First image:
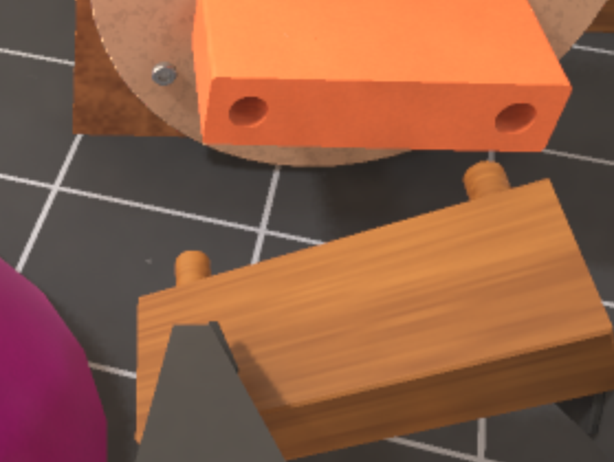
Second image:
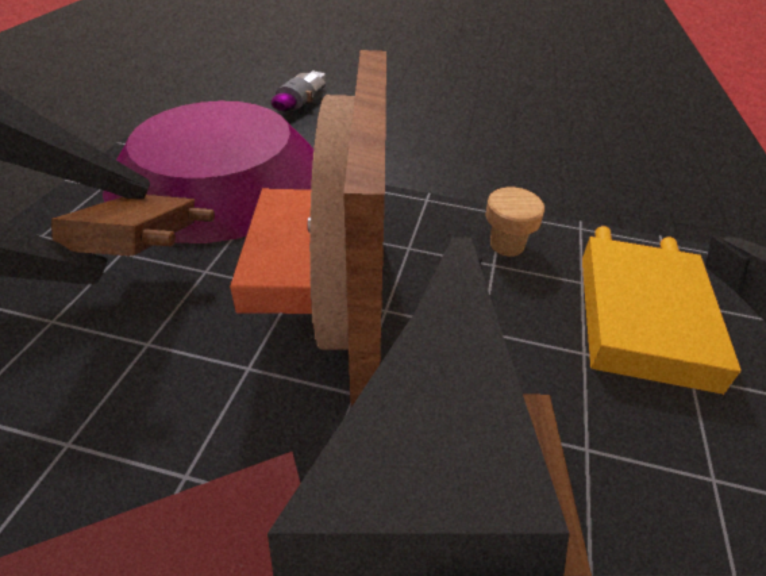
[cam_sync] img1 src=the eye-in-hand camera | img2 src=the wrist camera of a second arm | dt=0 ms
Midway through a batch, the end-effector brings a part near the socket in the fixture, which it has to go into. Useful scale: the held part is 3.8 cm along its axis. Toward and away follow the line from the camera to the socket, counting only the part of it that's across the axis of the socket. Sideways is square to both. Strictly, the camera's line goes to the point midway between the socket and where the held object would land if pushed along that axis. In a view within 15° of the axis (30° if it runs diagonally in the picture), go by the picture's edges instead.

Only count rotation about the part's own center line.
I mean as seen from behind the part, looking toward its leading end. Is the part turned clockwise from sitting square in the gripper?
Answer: no
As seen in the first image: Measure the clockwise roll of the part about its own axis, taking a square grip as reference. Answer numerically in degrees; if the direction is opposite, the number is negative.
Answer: -27
